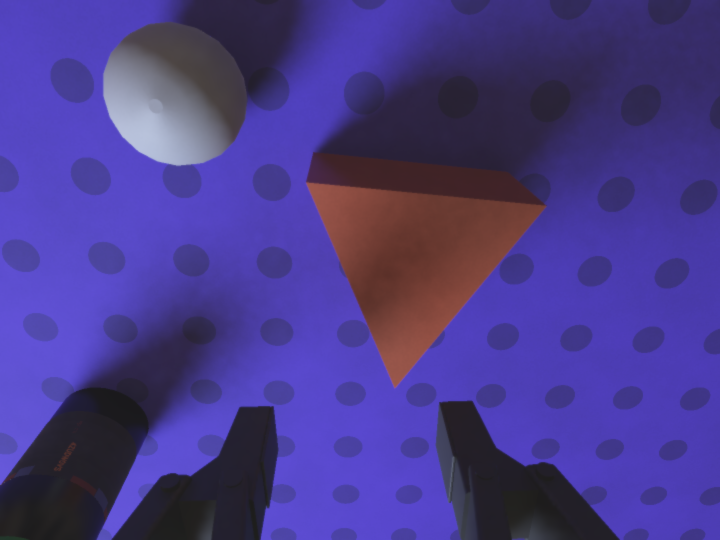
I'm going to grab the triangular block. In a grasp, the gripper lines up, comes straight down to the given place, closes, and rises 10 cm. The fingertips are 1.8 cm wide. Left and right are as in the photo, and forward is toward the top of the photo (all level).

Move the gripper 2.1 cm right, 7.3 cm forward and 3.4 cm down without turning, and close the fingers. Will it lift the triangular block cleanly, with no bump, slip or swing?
No.

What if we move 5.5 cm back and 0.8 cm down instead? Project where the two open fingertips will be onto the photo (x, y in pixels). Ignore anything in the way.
(289, 527) and (423, 523)

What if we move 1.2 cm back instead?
(279, 458) and (434, 454)
